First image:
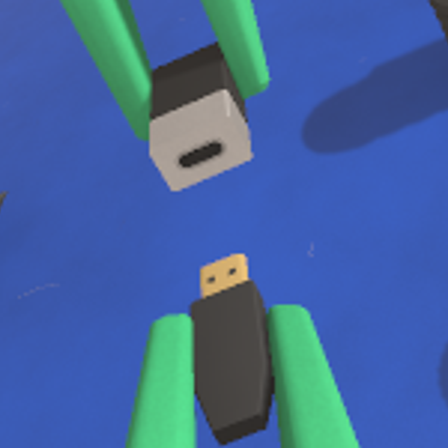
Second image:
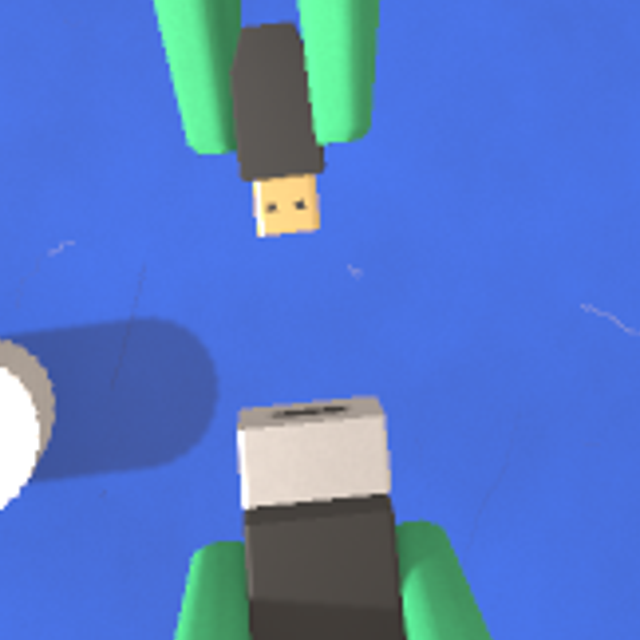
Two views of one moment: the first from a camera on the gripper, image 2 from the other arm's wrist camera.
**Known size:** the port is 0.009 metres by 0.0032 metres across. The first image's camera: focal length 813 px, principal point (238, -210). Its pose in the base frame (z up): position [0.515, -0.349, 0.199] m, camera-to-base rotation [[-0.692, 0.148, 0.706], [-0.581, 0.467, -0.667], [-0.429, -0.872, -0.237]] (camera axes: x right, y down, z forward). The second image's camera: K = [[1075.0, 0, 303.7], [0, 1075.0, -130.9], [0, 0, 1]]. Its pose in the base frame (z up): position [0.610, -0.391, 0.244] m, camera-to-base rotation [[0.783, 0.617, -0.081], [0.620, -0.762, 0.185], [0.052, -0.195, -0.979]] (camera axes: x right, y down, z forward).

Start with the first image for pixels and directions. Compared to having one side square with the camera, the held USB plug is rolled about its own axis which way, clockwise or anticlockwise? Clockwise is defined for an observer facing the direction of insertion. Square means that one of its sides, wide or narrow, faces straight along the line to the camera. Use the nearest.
anticlockwise
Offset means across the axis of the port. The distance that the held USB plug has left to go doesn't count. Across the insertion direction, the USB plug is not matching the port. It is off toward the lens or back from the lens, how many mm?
Back from the lens, 4.8 mm.
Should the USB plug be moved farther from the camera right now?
No
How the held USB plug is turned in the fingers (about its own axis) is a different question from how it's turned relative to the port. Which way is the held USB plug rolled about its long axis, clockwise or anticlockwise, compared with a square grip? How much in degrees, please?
19.4 degrees anticlockwise
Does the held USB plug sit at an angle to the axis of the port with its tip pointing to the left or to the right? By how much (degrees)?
1.4 degrees left
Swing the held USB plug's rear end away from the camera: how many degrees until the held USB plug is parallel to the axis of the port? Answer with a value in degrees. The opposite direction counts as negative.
0.5
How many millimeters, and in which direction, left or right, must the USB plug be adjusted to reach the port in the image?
2.7 mm, left
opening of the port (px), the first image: (200, 154)
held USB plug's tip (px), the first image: (222, 264)
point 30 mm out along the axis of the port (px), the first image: (207, 294)
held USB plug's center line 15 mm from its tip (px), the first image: (231, 347)
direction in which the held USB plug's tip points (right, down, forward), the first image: [-0.11, -0.30, 0.95]
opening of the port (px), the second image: (309, 412)
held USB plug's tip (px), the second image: (289, 232)
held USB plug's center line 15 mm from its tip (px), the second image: (277, 115)
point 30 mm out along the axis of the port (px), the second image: (289, 155)
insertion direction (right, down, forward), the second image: [0.08, 0.96, -0.27]
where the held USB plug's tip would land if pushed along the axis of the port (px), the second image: (302, 403)
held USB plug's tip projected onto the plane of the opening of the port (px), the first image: (216, 173)
